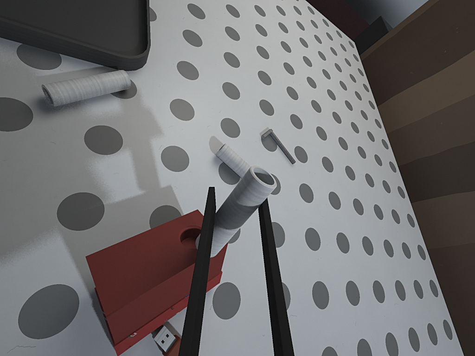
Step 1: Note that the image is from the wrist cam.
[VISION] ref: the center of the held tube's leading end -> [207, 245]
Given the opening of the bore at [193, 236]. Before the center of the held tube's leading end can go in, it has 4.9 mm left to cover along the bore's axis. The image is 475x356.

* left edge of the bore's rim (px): [180, 235]
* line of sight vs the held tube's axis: 42.9 degrees
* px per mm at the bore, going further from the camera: 1.3
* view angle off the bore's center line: 39.0 degrees
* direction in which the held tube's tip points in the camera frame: [-0.51, 0.72, 0.47]
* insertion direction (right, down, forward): [-0.18, 0.82, 0.55]
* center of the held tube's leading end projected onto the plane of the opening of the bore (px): [206, 250]

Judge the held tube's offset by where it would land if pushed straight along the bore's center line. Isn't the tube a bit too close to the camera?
Yes

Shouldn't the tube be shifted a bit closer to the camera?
No

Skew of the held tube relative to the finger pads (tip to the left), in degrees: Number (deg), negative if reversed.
31.1

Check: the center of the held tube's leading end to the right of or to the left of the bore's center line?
right

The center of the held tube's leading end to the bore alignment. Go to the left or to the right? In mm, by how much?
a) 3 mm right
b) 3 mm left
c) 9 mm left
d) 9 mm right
c
